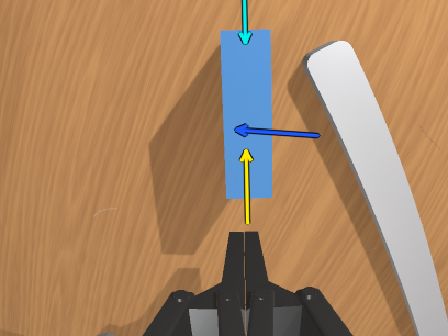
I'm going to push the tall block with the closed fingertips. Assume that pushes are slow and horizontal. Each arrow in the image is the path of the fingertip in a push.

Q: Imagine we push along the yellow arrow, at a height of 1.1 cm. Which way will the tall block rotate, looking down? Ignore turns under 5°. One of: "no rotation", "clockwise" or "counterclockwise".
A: no rotation
